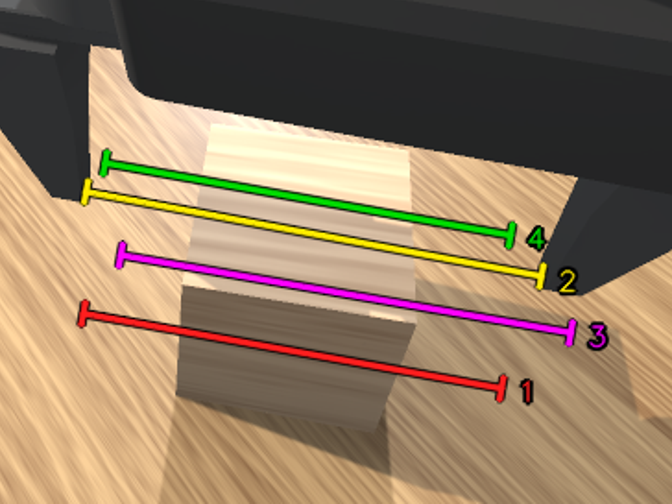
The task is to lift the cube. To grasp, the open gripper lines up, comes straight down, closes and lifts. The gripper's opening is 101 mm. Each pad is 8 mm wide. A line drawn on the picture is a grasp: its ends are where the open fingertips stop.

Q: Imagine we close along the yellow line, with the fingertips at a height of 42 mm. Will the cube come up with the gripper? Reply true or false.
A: true
